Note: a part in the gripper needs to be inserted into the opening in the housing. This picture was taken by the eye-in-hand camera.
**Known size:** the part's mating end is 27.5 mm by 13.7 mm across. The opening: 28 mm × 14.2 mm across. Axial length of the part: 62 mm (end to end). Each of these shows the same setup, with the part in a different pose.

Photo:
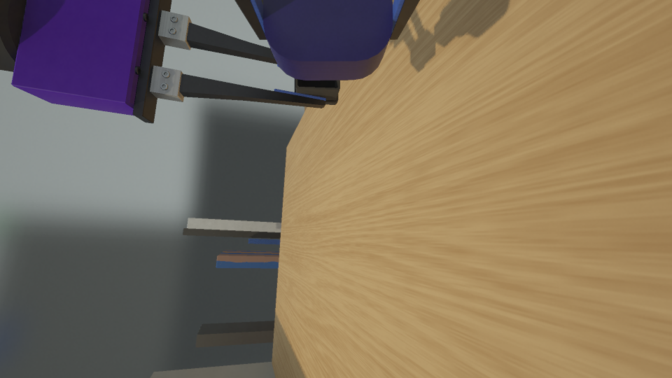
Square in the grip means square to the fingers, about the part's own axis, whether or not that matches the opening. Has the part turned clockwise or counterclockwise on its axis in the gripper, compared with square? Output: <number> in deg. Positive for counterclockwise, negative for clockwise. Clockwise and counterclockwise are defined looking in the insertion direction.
0

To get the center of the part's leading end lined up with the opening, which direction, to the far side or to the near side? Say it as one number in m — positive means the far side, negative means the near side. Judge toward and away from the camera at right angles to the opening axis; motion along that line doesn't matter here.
-0.0019

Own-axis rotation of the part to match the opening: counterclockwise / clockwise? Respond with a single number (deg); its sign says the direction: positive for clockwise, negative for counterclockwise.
0

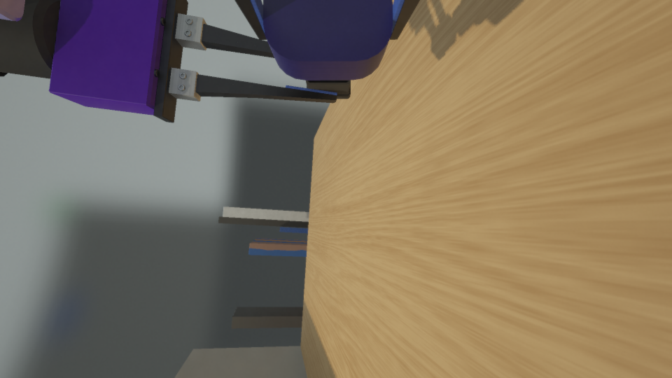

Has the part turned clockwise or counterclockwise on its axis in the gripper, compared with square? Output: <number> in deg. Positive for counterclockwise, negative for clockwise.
0

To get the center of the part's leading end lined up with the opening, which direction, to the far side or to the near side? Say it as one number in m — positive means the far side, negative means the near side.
0.0020

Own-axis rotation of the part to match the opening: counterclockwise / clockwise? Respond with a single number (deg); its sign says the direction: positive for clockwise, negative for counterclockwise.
0

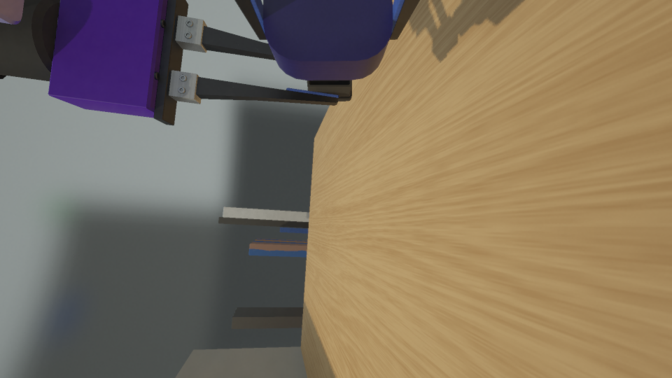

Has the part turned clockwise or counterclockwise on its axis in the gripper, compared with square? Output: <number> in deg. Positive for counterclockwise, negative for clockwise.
0

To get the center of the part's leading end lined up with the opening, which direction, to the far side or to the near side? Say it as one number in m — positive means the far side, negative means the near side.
-0.0002

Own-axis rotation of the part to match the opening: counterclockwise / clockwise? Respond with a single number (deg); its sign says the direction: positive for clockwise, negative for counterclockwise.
0

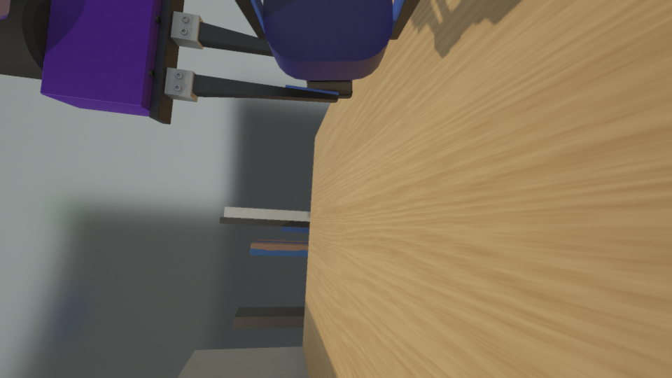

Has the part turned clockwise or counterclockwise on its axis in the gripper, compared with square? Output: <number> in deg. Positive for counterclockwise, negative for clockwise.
0

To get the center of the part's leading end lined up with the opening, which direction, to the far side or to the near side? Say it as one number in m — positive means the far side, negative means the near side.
-0.0001

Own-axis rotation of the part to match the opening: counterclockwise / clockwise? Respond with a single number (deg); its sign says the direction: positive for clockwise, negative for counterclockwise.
0
